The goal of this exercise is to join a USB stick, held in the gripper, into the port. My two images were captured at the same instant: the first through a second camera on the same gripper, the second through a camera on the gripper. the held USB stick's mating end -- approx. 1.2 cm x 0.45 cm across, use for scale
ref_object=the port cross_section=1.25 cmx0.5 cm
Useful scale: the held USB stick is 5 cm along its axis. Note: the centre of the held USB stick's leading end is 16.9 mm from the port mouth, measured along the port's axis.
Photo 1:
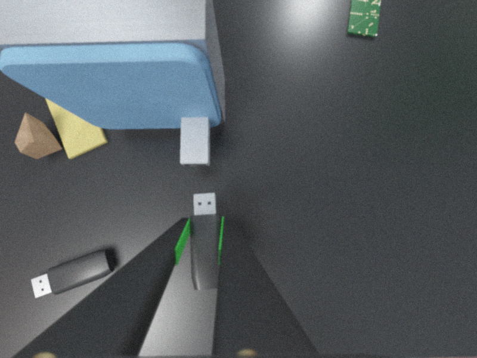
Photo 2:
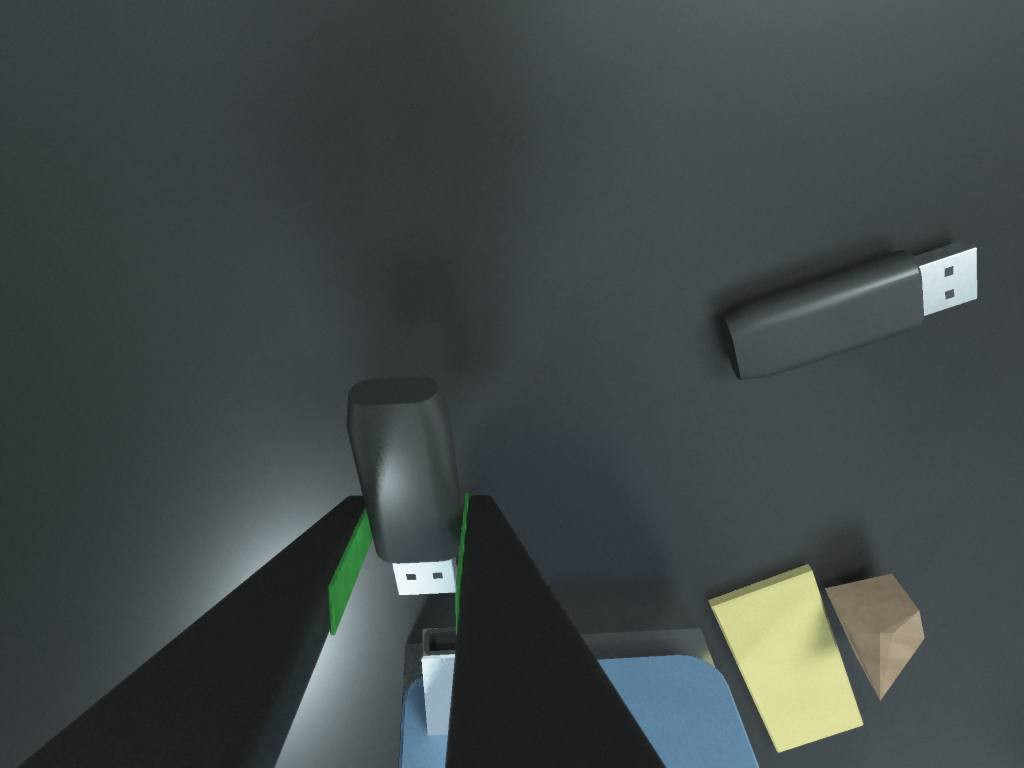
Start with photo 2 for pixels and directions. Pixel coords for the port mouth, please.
(457, 640)
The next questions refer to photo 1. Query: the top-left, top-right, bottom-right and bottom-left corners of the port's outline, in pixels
(183, 164), (205, 163), (206, 165), (185, 165)
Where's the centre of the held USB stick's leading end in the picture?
(204, 194)
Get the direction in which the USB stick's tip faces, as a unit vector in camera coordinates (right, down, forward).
[-0.07, -0.97, 0.22]
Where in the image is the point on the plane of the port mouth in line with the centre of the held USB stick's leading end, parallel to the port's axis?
(204, 164)
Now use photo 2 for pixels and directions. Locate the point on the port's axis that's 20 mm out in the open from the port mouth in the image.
(455, 574)
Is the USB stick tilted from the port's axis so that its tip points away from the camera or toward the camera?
away
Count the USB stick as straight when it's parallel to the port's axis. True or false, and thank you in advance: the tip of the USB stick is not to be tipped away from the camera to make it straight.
True
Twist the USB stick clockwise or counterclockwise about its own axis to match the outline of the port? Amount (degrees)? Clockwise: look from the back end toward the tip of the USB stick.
counterclockwise, 3°
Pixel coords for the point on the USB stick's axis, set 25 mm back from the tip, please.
(412, 498)
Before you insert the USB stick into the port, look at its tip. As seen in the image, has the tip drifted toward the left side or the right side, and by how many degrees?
The right side, 4 degrees
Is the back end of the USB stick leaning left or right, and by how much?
Left, 4°
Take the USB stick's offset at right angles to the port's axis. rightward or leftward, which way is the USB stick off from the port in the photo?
leftward
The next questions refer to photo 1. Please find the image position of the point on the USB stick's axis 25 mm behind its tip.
(206, 239)
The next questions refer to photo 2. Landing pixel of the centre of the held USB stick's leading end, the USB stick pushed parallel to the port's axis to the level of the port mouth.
(432, 641)
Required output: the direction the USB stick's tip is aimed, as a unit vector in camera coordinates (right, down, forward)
[0.05, 0.81, 0.59]
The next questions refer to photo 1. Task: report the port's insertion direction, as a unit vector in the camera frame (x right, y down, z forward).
[-0.01, -0.99, 0.13]
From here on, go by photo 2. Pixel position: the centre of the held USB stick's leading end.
(428, 585)
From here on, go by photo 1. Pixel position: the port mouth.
(195, 164)
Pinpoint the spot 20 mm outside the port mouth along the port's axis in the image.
(194, 199)
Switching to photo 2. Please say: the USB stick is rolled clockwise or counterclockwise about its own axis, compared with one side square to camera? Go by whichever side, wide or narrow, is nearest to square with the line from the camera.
clockwise
